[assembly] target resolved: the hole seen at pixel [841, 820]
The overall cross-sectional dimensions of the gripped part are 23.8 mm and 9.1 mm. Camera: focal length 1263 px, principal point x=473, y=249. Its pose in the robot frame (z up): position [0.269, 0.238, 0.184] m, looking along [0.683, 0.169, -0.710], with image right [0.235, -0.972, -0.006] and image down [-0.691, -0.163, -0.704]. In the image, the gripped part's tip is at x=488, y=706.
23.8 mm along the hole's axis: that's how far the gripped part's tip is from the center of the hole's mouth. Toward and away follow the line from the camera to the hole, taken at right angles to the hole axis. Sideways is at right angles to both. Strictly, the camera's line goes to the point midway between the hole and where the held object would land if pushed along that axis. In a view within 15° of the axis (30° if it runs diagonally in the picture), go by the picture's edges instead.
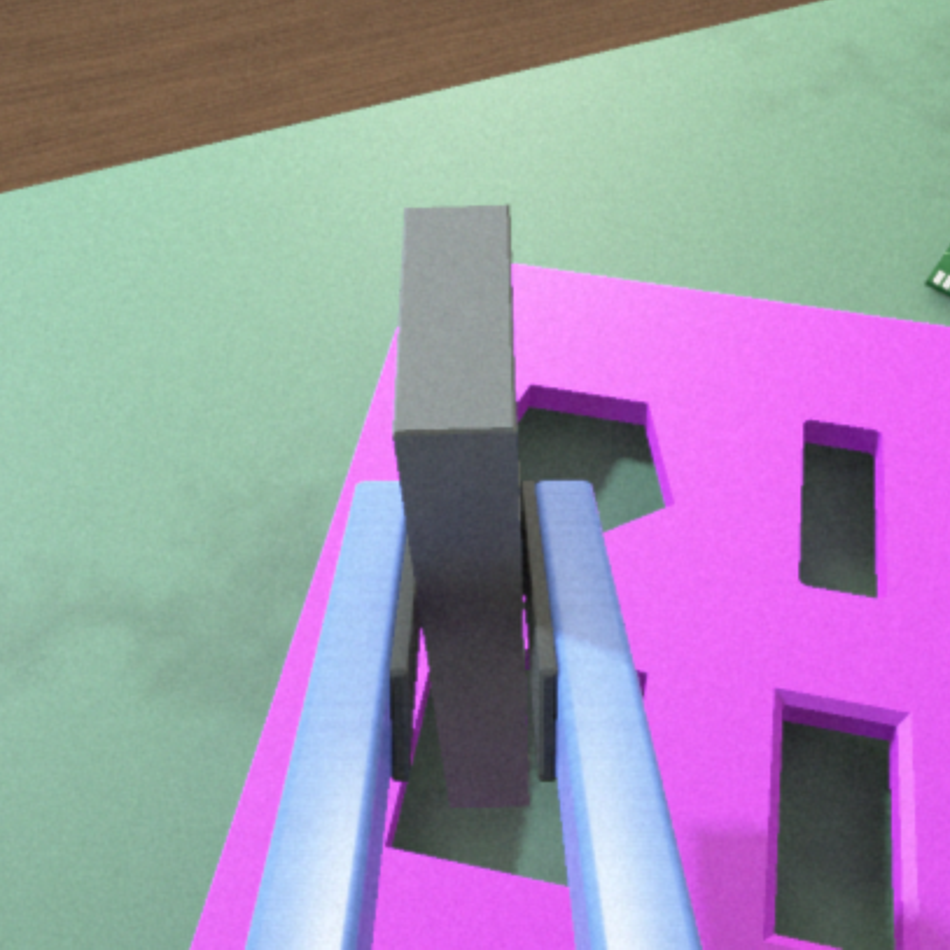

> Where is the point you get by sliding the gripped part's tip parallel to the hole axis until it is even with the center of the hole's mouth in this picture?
x=488, y=786

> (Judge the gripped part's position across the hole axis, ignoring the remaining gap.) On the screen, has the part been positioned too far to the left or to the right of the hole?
It has been positioned too far to the left.

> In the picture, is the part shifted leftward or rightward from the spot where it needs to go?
It's shifted leftward.

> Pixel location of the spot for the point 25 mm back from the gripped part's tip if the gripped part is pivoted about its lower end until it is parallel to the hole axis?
x=489, y=602

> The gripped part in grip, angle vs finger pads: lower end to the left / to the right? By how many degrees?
3 deg right

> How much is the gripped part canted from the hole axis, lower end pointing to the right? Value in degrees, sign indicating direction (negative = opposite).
2

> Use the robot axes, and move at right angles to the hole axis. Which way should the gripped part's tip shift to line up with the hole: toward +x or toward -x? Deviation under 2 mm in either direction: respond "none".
+x

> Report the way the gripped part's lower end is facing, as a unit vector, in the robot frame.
[0.02, -0.03, -1.00]

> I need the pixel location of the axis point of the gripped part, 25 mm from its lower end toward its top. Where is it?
x=480, y=605

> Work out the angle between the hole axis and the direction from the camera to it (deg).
25

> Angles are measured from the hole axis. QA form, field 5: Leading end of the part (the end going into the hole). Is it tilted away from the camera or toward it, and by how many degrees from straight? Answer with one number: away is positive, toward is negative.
2°

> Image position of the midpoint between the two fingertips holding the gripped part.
x=473, y=521

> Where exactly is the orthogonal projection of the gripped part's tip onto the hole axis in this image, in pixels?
x=882, y=743

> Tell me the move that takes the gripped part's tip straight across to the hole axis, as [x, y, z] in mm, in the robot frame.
[6.5, -46.2, 0.0]

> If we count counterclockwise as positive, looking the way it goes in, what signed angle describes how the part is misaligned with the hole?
12°

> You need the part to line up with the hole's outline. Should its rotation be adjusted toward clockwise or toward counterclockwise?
It should be adjusted toward clockwise.

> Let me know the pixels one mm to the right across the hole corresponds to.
8.1

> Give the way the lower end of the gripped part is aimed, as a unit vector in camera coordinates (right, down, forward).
[0.04, 0.69, 0.72]

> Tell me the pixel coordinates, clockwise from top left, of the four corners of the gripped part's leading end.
x=452, y=616, x=523, y=615, x=529, y=807, x=449, y=808
